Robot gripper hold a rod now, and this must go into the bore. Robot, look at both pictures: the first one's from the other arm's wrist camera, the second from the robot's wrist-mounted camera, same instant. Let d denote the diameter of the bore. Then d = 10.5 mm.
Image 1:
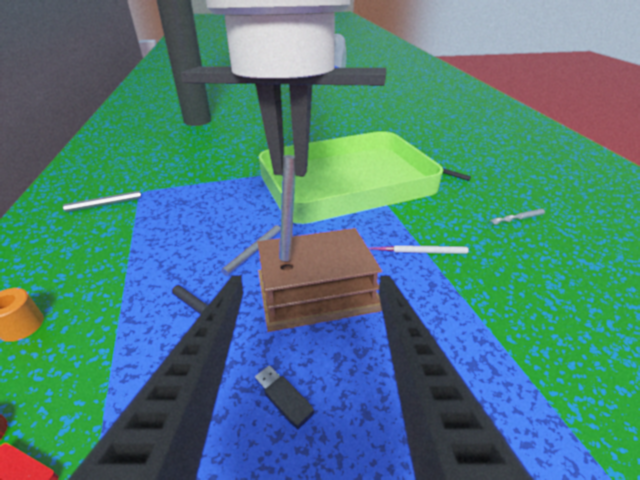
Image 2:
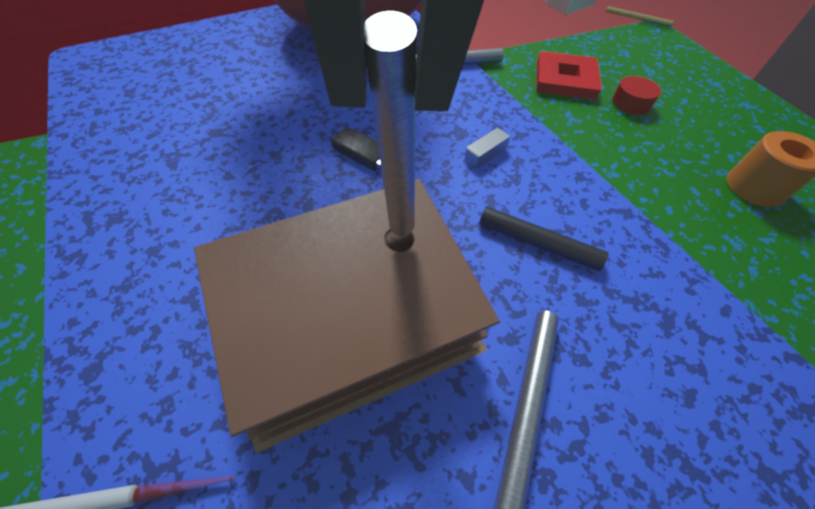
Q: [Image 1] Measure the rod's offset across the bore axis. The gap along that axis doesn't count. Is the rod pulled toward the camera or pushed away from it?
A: pulled
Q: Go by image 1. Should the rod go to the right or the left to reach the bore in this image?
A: The right
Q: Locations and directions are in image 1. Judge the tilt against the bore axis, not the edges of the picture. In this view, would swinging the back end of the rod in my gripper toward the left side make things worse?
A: No
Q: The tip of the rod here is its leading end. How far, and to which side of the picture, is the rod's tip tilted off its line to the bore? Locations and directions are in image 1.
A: 6.7° to the left
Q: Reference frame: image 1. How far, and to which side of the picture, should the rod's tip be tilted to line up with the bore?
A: 6.7° to the right
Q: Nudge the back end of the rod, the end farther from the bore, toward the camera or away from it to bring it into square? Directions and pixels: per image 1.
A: Toward the camera
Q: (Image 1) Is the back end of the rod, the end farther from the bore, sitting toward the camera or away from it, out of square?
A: Away from it
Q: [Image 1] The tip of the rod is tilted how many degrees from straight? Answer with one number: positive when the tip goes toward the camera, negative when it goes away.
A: +6.6°
